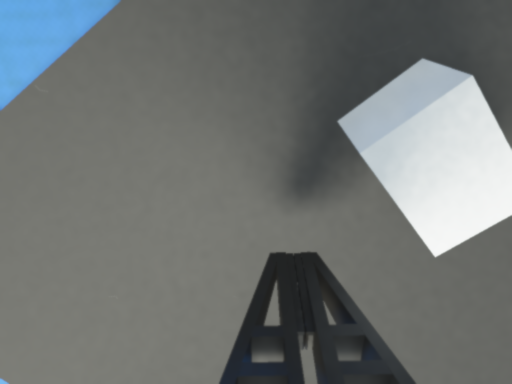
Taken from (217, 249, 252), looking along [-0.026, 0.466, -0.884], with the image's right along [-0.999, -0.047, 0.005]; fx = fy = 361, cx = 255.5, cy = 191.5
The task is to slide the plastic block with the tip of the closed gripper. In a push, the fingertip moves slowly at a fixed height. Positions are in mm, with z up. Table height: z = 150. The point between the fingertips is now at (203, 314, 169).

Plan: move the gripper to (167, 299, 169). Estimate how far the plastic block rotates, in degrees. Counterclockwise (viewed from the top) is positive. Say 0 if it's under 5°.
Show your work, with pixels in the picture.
The push goes from (292, 259) to (428, 220).
In the picture, it goes mostly right.
The center of mass is at (429, 157). Projected to the push's height, it's at (439, 167).
The push's line passes below the center of mass.
Pushing right, below the center of mass, turns it counterclockwise.
Answer: 27

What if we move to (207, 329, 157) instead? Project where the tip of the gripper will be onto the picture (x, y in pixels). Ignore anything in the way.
(274, 273)

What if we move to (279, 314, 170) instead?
(22, 252)
